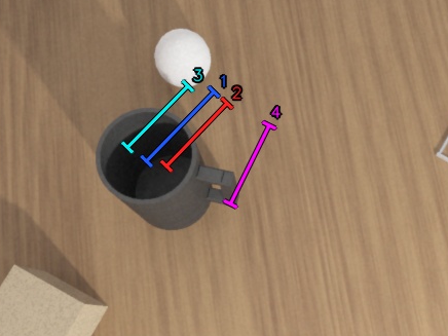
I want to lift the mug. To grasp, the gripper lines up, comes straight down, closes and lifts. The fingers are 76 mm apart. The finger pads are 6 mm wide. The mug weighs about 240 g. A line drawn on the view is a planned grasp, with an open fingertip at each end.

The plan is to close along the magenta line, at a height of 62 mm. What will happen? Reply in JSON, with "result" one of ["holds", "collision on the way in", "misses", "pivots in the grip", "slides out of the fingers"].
{"result": "slides out of the fingers"}
